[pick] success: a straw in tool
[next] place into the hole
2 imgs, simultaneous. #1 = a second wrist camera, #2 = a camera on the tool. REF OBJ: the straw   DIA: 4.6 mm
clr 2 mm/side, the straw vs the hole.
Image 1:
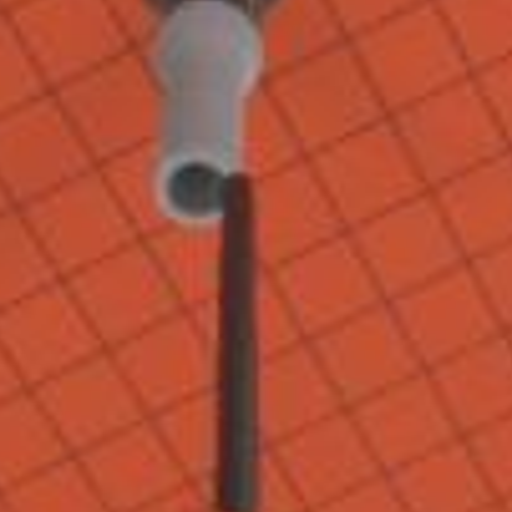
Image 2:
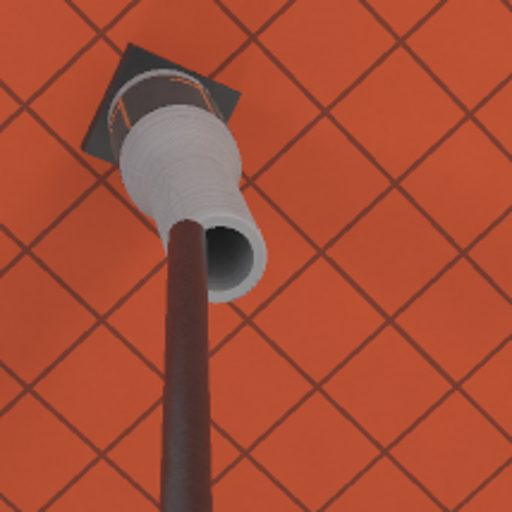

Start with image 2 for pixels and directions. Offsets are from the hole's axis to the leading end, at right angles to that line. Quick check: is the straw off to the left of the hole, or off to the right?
It's off to the left.
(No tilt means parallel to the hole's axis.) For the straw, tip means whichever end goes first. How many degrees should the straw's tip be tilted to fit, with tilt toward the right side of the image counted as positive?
-6°
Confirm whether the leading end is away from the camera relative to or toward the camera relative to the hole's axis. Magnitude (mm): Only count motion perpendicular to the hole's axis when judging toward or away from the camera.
toward, 6 mm
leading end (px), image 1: (237, 187)
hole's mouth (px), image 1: (197, 189)
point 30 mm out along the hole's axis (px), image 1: (187, 309)
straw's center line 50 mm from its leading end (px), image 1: (237, 366)
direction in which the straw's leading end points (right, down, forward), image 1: [0.00, -0.33, 0.94]
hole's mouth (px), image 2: (219, 259)
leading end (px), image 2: (187, 237)
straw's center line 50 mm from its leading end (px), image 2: (186, 400)
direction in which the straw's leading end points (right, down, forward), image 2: [-0.15, -0.33, 0.93]
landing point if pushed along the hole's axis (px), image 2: (182, 225)
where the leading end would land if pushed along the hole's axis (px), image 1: (238, 170)
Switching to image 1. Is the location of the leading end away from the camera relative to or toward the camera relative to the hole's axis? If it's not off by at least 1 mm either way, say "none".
toward
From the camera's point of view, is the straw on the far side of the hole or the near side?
The near side
